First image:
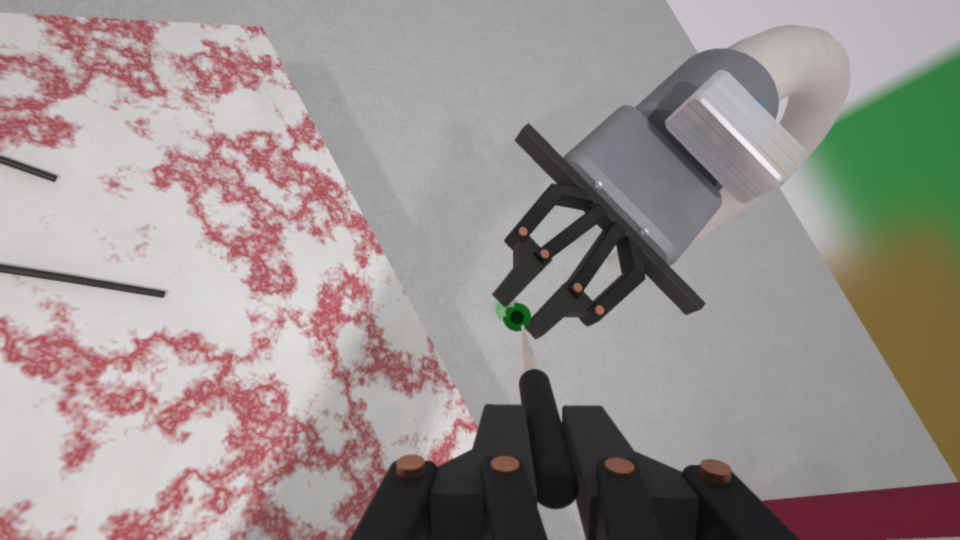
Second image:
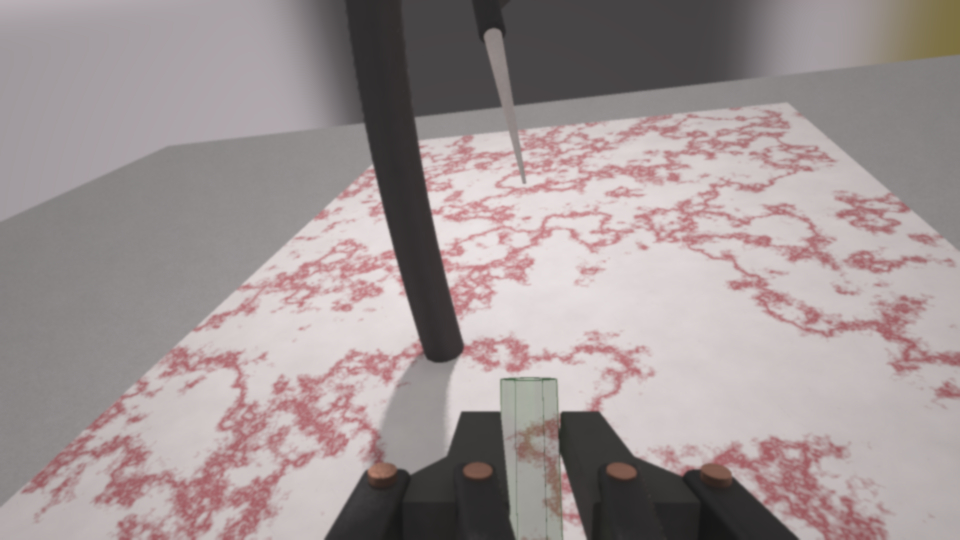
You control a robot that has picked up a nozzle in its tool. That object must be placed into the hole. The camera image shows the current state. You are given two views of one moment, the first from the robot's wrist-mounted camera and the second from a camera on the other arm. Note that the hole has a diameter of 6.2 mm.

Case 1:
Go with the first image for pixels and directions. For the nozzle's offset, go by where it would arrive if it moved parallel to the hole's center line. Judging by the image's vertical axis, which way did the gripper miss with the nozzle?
Down

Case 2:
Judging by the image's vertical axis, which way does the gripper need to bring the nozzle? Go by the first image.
Up

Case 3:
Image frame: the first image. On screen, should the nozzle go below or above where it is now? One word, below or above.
above

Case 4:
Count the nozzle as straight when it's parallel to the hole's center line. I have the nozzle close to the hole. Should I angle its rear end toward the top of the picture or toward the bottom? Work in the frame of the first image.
Top

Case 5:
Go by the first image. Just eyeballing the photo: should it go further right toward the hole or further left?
It should go further right.

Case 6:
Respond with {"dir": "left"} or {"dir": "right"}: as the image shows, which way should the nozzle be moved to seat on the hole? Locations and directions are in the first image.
{"dir": "right"}

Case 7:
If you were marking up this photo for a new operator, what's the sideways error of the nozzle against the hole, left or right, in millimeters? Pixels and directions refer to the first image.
Left, 1.1 mm
